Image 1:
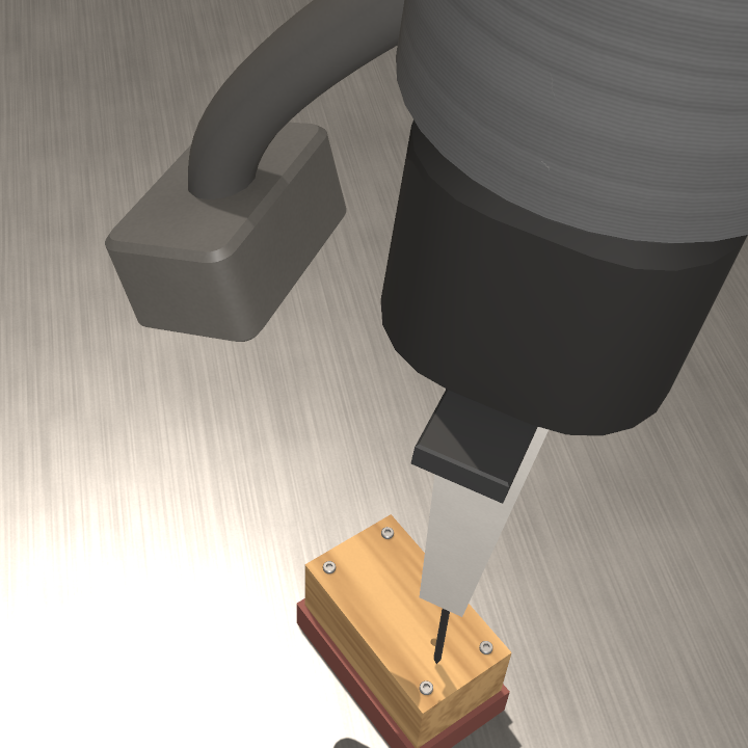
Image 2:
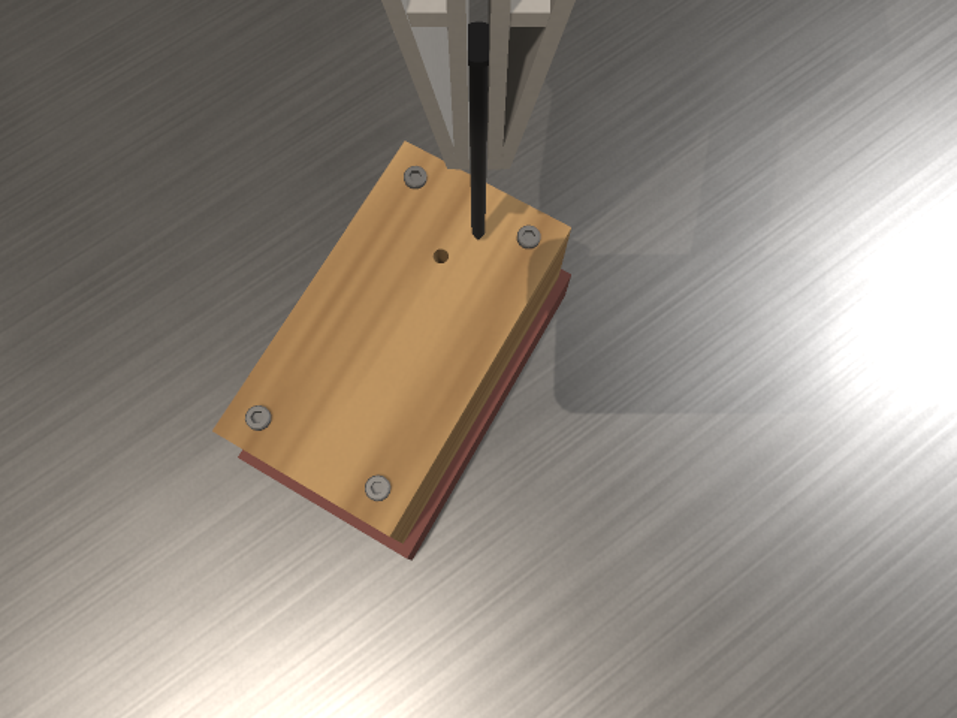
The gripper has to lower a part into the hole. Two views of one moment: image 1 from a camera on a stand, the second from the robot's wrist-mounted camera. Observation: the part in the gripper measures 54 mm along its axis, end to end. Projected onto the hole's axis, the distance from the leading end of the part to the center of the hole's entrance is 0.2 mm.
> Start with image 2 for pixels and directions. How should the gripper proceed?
Move the part 7 mm to the left and 3 mm nearer to the camera. Then push it straight in.
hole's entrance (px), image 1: (435, 642)
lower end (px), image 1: (436, 663)
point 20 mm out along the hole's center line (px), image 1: (441, 608)
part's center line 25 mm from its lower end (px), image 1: (444, 621)
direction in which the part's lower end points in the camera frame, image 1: [-0.04, 0.66, 0.75]
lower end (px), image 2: (478, 239)
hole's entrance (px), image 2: (440, 256)
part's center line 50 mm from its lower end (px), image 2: (478, 65)
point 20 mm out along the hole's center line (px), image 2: (434, 204)
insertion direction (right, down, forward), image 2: [0.00, 0.26, 0.97]
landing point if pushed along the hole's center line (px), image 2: (478, 239)
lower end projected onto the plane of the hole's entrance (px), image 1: (436, 663)
